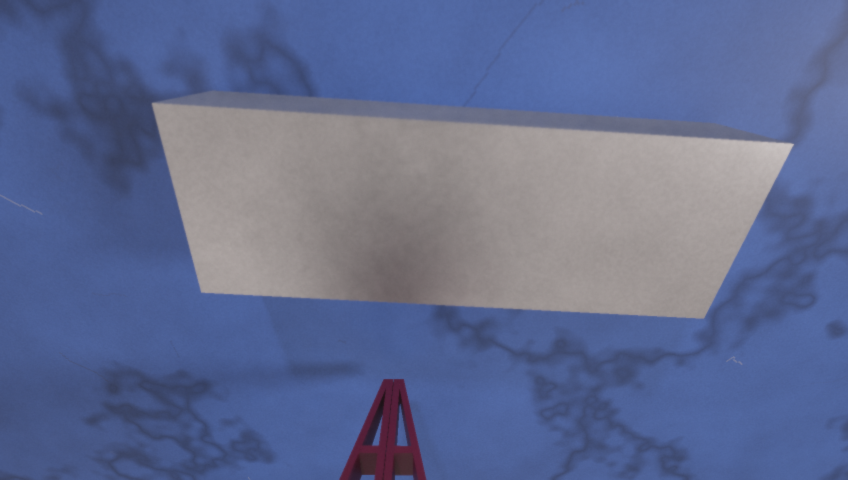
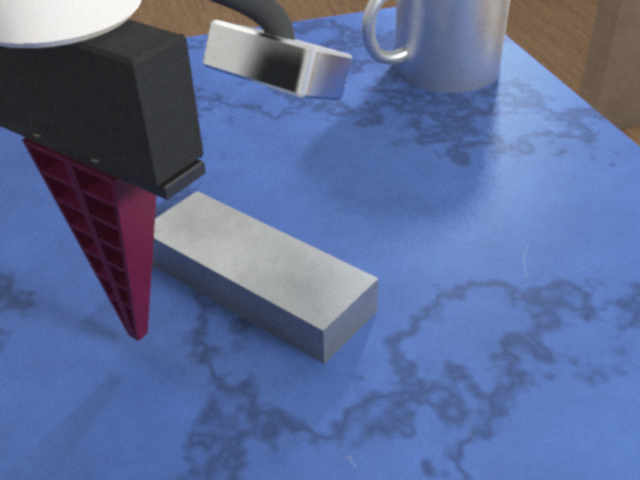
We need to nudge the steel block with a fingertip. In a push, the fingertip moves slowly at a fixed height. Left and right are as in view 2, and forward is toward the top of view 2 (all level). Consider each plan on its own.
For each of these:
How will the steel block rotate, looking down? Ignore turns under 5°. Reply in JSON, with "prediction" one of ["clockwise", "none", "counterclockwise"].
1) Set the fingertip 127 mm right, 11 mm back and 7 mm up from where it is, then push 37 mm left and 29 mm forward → {"prediction": "none"}
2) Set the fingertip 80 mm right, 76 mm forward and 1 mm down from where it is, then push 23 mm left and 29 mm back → {"prediction": "none"}
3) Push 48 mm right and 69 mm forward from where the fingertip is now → {"prediction": "clockwise"}
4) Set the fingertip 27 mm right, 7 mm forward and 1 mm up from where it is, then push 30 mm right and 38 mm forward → {"prediction": "none"}
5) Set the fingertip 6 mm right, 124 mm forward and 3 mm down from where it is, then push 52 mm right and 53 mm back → {"prediction": "none"}
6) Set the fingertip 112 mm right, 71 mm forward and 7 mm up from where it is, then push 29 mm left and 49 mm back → {"prediction": "clockwise"}
